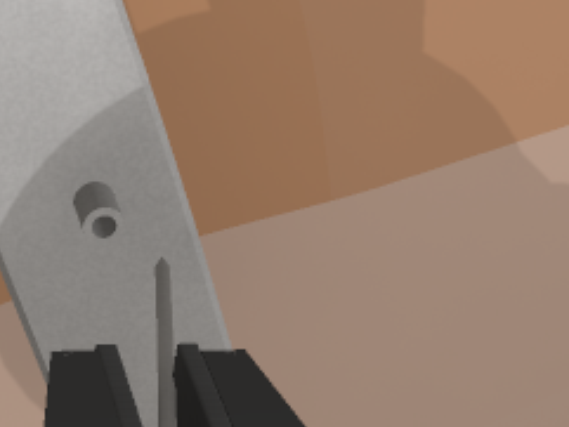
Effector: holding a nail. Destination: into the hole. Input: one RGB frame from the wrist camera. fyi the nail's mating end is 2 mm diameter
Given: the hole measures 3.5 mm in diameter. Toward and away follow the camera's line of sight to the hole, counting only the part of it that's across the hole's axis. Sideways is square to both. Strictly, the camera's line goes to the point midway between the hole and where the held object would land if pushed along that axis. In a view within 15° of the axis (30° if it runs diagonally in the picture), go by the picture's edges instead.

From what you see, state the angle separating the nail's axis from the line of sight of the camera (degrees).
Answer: 28°
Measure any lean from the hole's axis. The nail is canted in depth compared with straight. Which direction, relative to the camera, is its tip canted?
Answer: Away from the camera
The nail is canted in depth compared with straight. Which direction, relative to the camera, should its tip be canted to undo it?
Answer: Toward the camera
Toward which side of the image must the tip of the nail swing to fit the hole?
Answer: Left
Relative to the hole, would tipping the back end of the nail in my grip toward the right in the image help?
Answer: Yes
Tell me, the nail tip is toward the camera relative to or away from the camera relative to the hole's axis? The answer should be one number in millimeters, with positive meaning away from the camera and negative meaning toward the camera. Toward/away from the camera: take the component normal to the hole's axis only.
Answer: 3
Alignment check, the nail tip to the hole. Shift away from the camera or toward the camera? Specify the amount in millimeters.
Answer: Toward, 3 mm
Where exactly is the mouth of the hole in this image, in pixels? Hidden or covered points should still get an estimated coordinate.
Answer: (104, 226)
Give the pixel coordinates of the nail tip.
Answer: (162, 257)
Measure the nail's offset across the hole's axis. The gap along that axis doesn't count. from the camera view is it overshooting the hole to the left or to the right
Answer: to the right
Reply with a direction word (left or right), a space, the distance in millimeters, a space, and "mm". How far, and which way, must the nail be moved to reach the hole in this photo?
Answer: left 6 mm
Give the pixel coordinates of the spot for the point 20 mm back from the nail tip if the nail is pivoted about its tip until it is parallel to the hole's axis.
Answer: (196, 338)
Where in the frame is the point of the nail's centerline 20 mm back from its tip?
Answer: (165, 336)
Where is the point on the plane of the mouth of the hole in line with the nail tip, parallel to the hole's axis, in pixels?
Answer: (149, 228)
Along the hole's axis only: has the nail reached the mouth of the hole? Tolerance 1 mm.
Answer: No
